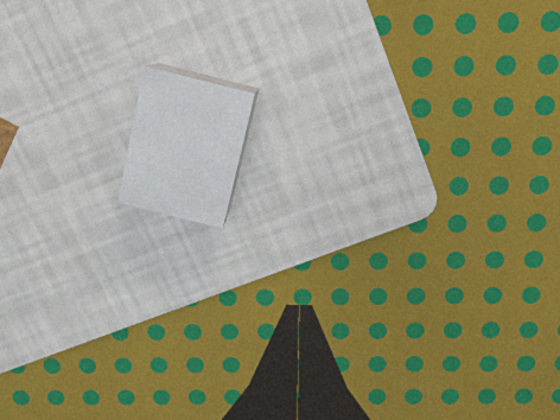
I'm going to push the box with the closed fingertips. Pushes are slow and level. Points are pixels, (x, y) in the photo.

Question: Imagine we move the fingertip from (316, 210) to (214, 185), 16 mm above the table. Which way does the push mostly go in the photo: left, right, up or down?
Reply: left

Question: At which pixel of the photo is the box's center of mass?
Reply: (190, 144)

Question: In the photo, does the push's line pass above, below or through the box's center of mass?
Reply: Below it

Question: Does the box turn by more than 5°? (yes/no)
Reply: yes
